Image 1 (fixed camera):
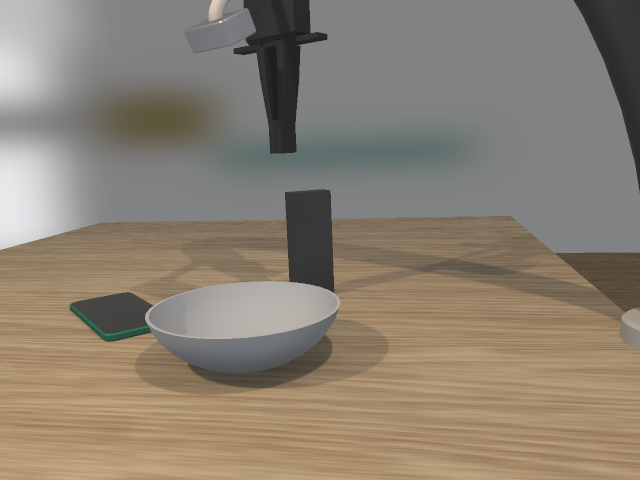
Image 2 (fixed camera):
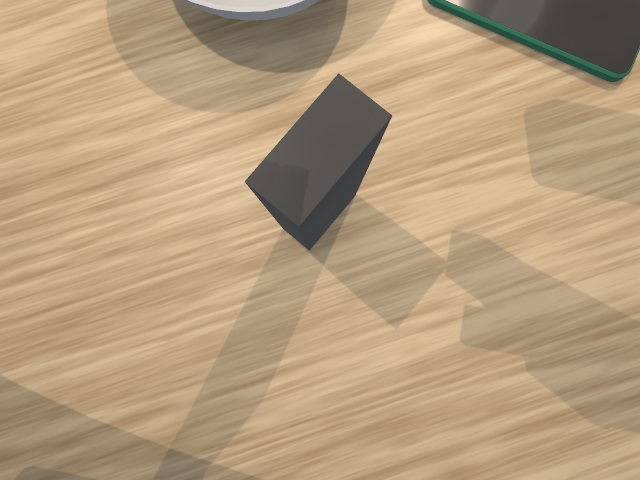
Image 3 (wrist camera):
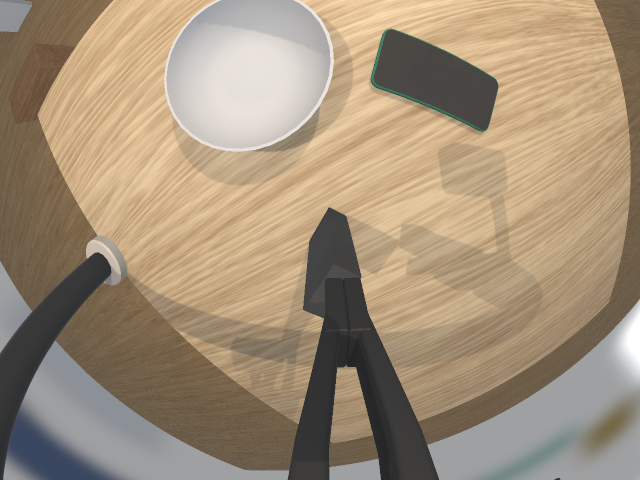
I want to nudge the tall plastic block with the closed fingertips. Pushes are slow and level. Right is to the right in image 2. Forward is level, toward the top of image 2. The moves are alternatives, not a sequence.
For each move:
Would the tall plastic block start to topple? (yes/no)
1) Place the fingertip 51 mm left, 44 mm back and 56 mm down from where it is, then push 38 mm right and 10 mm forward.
yes
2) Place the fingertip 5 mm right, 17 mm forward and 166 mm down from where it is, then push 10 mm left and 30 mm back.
no
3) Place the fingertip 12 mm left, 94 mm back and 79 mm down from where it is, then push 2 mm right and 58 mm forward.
yes
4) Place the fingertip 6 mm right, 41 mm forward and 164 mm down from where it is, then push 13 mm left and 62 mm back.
no
